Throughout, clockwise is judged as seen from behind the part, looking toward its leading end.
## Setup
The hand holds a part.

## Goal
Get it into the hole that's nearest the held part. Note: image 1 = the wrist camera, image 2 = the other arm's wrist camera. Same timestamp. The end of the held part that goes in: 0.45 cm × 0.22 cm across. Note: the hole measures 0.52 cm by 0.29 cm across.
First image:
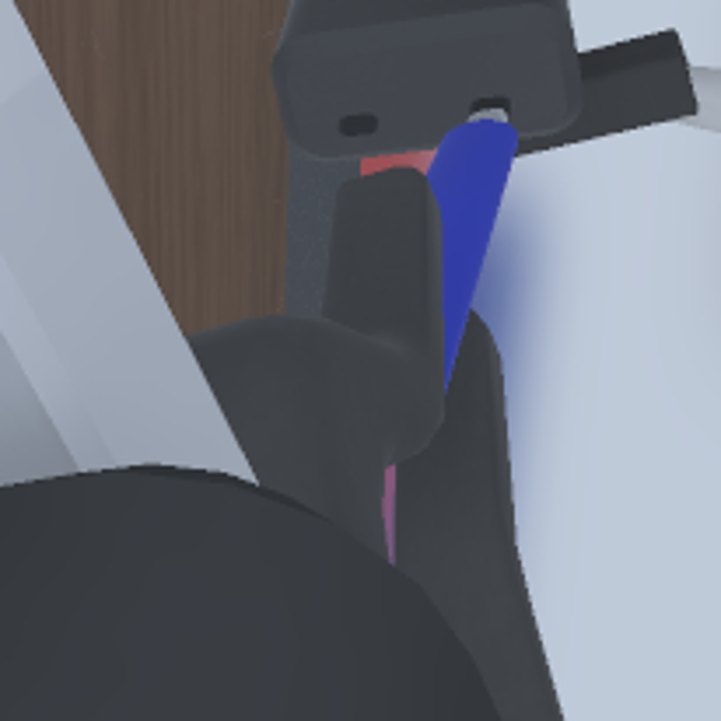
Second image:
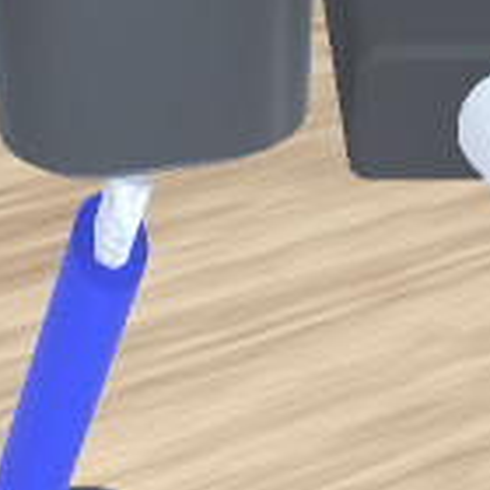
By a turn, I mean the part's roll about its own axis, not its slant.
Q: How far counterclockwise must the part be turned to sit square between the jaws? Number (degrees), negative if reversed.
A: -1
